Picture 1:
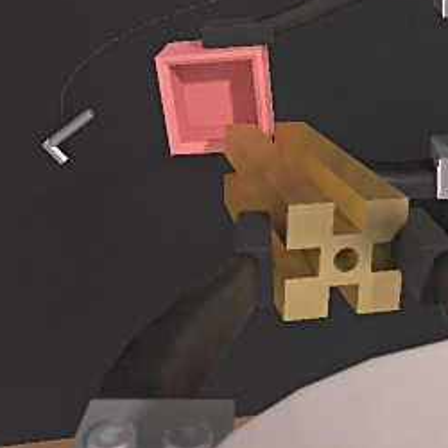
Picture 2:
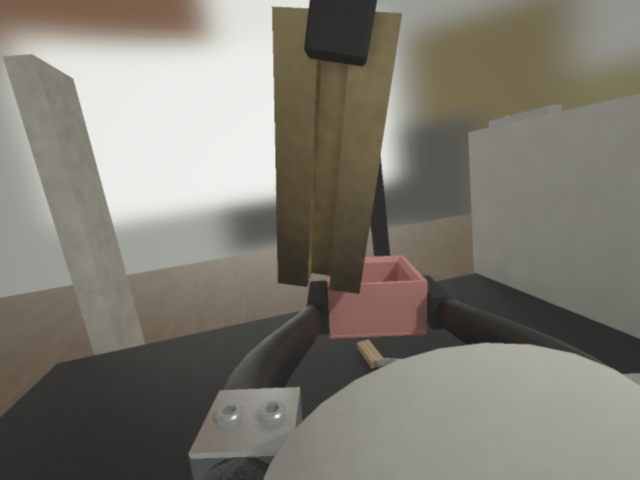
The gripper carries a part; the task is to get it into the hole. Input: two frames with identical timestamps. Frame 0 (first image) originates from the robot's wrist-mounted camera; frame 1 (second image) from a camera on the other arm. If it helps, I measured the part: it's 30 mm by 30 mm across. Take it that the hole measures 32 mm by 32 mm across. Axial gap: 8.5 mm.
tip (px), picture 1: (263, 161)
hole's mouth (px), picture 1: (213, 104)
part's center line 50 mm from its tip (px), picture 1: (304, 210)
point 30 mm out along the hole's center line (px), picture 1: (199, 134)
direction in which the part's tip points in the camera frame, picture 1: [-0.19, -0.26, 0.95]
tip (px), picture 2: (323, 264)
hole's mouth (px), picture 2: (370, 268)
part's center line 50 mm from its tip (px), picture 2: (332, 138)
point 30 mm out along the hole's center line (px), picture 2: (368, 203)
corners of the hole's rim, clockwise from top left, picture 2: (334, 260), (397, 257), (414, 278), (336, 282)
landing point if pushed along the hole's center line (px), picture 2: (324, 284)
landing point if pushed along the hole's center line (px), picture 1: (265, 152)
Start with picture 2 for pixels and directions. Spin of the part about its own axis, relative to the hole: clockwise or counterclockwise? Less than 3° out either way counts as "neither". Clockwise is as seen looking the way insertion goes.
clockwise
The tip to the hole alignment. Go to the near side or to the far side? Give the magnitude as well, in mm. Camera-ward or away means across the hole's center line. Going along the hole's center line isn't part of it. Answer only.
far side, 19 mm
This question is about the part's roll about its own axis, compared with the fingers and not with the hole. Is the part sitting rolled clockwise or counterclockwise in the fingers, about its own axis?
clockwise
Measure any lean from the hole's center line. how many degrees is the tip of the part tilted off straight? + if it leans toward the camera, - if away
-19°
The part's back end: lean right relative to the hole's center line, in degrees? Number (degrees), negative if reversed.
+7
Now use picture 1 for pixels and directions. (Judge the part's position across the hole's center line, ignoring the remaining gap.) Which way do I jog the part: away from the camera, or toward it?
toward
